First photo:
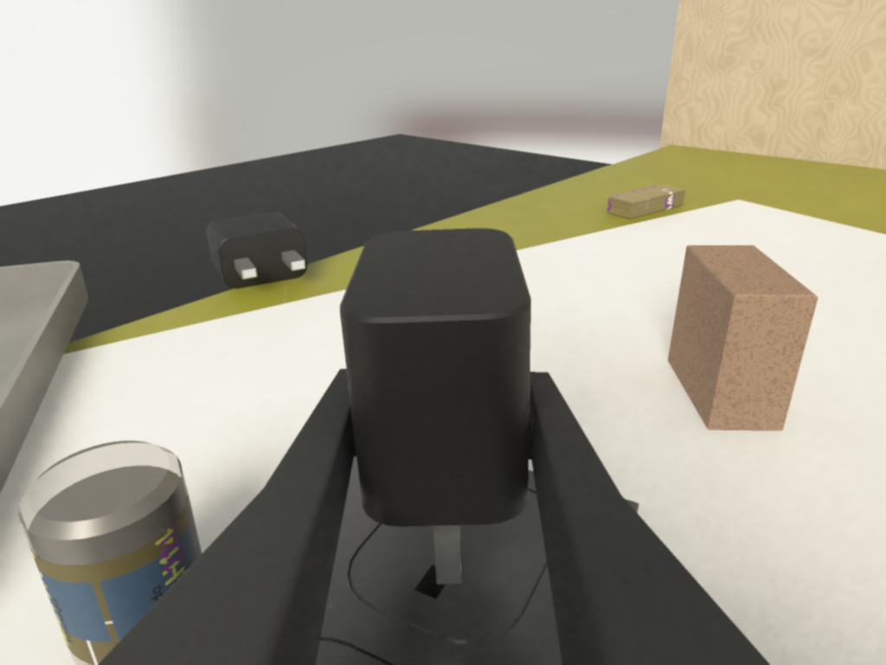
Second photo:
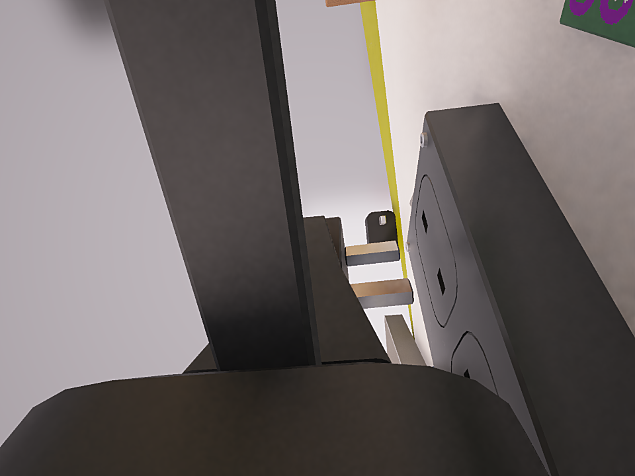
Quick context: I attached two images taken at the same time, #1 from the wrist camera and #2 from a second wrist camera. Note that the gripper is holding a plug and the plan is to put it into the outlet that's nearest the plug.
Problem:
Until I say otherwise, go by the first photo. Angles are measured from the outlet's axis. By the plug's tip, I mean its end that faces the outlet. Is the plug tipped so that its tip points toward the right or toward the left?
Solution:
Its tip points toward the right.

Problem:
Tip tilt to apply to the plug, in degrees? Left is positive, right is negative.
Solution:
+2°

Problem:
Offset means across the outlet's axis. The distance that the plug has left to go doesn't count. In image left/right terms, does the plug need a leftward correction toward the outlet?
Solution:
No

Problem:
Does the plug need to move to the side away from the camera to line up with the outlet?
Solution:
Yes

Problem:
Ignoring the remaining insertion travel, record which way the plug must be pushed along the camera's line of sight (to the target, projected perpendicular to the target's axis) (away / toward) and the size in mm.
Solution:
Away, 5.8 mm

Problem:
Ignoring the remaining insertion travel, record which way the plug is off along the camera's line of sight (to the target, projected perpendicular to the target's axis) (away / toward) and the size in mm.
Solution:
Toward, 5.8 mm

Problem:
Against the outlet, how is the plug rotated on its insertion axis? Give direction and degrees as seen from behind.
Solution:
Anticlockwise 27°
